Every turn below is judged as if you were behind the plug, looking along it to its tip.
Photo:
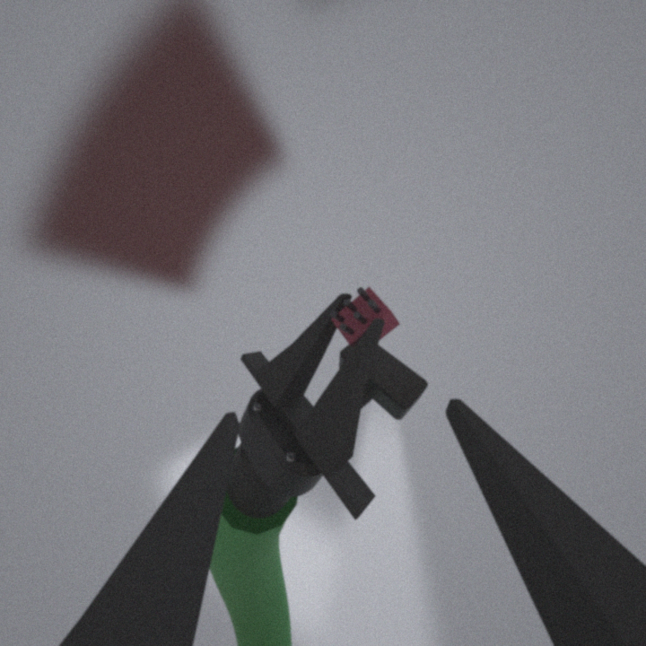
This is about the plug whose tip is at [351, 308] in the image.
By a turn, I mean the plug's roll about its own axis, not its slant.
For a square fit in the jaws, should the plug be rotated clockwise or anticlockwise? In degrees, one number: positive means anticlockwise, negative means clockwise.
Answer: -11
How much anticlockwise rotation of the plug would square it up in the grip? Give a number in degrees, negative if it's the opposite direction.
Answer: -11
